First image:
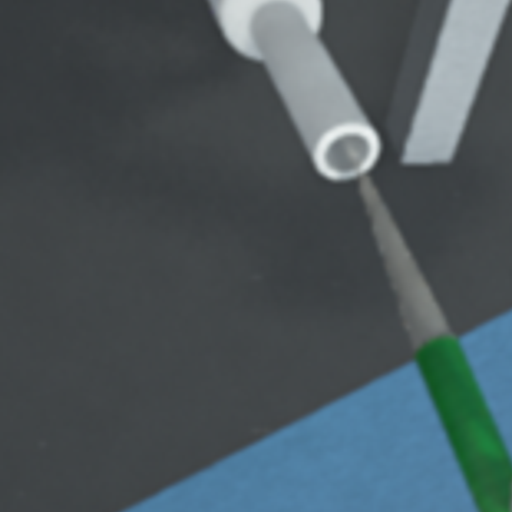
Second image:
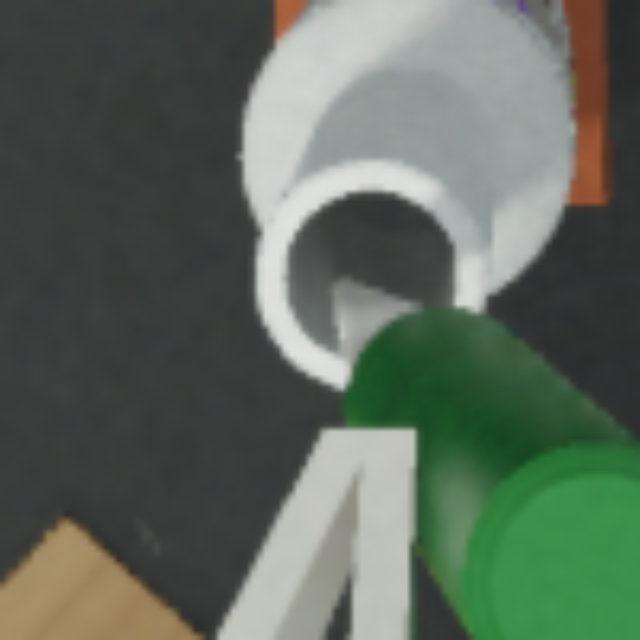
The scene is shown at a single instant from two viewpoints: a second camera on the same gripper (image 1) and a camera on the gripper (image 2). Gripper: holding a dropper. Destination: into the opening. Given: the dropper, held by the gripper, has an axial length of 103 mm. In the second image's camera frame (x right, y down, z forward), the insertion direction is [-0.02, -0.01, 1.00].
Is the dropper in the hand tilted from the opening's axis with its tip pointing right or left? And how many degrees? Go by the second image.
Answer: Left, 8°
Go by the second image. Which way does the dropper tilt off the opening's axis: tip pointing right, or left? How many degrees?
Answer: Left, 8°
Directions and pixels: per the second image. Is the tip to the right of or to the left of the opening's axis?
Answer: Left
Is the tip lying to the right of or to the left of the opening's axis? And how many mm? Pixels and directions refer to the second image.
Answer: Left, 1.6 mm
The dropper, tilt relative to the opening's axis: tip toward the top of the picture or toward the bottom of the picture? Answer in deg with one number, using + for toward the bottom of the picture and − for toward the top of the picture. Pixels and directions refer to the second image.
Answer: 4
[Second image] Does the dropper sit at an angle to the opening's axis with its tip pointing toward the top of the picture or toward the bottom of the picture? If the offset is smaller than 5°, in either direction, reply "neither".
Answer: neither
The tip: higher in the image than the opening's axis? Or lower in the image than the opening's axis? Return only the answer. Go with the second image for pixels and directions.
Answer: Lower
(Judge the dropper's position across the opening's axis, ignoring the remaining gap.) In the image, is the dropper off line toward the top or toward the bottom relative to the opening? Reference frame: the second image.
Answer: Toward the bottom
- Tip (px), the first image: (350, 149)
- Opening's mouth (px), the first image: (347, 153)
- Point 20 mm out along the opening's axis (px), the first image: (379, 210)
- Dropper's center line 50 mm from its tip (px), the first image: (429, 333)
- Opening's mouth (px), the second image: (371, 277)
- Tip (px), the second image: (343, 292)
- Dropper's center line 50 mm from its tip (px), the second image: (432, 394)
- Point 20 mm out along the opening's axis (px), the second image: (354, 334)
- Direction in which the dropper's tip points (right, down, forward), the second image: [-0.16, 0.06, 0.98]
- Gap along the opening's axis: 1.2 mm
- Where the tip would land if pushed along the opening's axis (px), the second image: (344, 289)
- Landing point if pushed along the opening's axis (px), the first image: (348, 146)
